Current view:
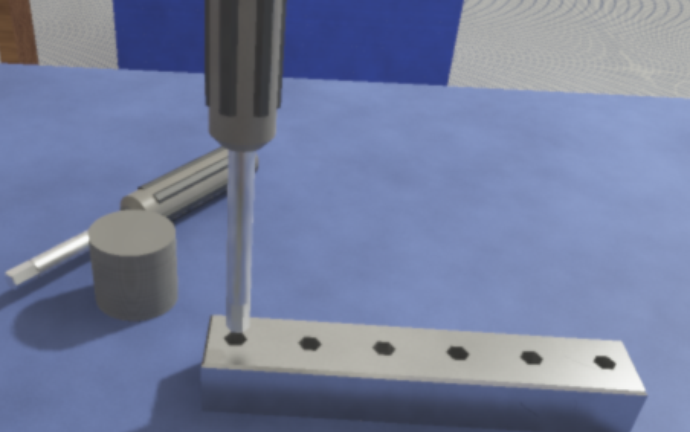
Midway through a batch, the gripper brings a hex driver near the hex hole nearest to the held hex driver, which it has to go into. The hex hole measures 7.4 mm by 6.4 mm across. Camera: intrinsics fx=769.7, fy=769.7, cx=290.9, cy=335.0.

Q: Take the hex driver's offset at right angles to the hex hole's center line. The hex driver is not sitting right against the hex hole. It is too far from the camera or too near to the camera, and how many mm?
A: Too near to the camera, by 3 mm.

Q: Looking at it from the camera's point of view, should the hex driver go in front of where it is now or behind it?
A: behind

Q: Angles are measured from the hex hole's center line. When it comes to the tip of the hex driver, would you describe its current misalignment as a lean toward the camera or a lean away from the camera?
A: Toward

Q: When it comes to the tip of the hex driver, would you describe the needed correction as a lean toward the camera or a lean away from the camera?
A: Away
